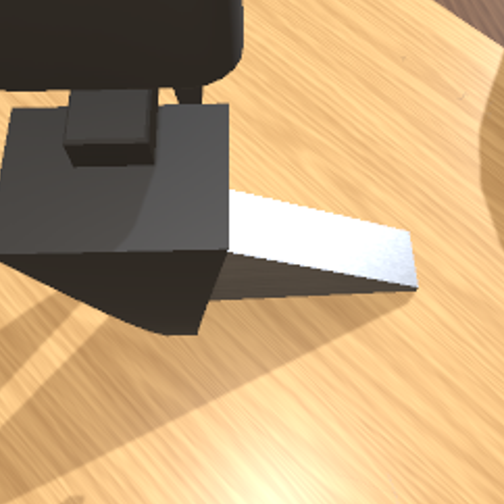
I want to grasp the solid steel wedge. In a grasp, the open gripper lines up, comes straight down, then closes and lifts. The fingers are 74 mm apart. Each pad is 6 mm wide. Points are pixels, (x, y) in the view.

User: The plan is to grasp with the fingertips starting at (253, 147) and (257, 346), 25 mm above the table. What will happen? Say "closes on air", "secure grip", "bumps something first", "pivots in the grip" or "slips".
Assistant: secure grip
